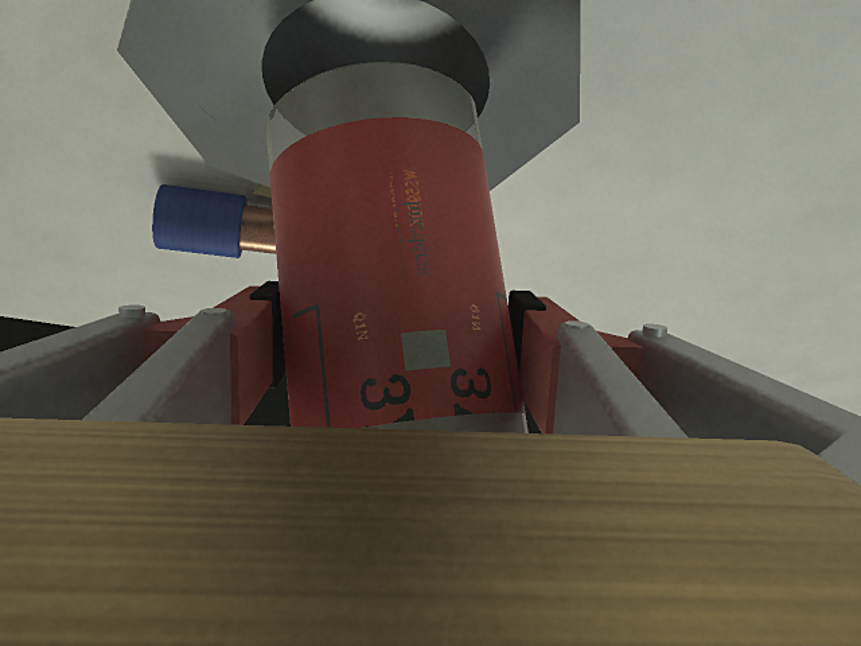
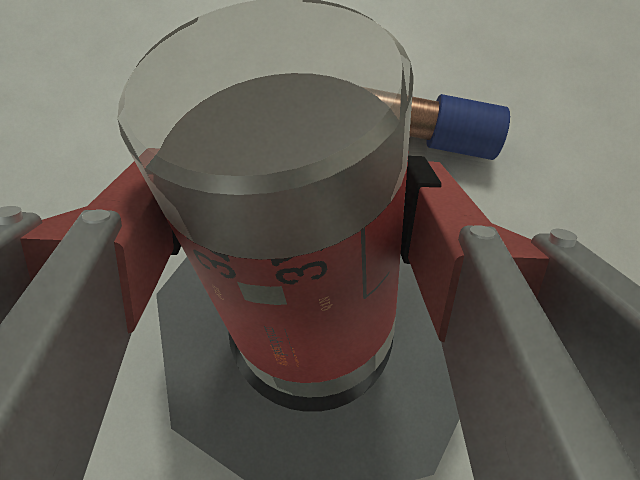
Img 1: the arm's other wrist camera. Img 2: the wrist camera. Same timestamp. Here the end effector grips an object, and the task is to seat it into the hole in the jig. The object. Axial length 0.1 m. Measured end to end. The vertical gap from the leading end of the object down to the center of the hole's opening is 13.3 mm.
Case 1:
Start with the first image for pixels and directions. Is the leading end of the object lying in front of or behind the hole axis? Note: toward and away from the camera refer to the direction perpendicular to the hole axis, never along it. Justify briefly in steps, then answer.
The first image: leading end at (372, 121), hole at (376, 87)
The second image: leading end at (315, 320), hole at (311, 325)
Let g be the gap along the axis, d the offset away from the first image's camera, and s the offset to the right in the first image
s ≈ -0.7 mm
In the first image it looks 8.3 mm out along the axis: 0.73 g + 0.68 d = 8.3
In the second image it looks 1.6 mm out along the axis: 0.27 g + 0.96 d - 0.1 s = 1.6
Solving: g = 13.4 mm, d = -2.2 mm
Final answer: in front

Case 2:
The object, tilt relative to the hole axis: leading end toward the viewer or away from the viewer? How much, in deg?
10° toward
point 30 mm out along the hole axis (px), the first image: (371, 179)
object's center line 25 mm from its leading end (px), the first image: (383, 211)
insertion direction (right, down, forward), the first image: [0.02, -0.91, 0.41]
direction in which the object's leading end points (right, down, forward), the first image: [-0.13, -0.97, 0.22]
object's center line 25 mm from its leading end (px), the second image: (307, 283)
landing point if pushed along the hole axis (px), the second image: (313, 330)
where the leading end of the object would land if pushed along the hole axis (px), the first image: (374, 81)

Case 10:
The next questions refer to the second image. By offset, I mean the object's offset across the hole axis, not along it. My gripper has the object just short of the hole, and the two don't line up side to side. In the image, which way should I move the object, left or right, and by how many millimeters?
Left, 0.9 mm

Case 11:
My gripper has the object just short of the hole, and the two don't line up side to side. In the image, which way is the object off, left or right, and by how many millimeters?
Right, 0.9 mm
